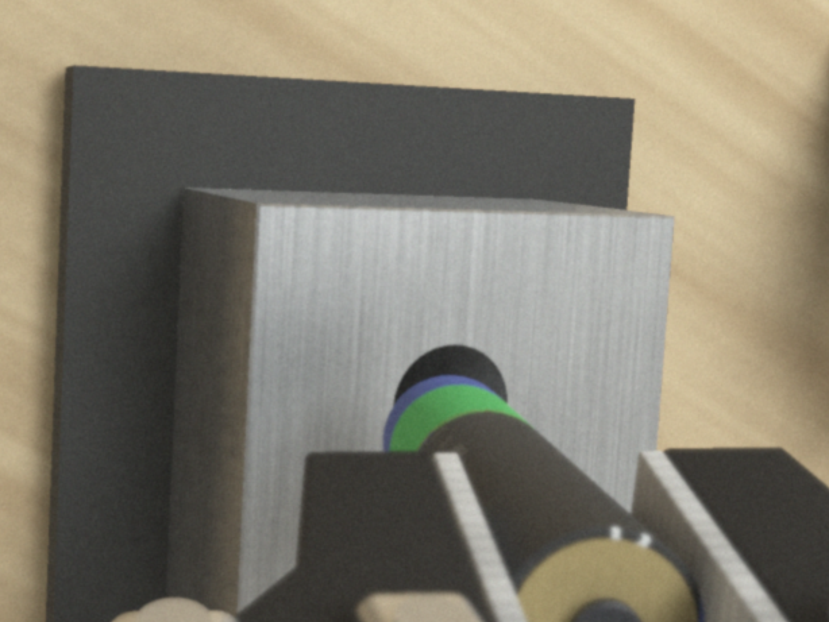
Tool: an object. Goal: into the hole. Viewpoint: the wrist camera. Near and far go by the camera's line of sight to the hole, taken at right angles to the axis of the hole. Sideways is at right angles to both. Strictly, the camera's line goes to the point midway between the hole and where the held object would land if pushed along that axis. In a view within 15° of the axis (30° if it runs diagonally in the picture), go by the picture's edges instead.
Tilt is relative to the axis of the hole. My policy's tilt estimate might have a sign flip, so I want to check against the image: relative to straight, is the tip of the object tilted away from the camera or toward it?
The tip is tilted away from the camera.

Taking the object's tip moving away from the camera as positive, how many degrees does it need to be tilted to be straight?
-13°

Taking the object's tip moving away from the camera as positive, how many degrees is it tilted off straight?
13°

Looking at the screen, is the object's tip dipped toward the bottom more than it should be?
No

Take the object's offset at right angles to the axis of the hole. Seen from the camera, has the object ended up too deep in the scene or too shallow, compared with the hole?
Too shallow
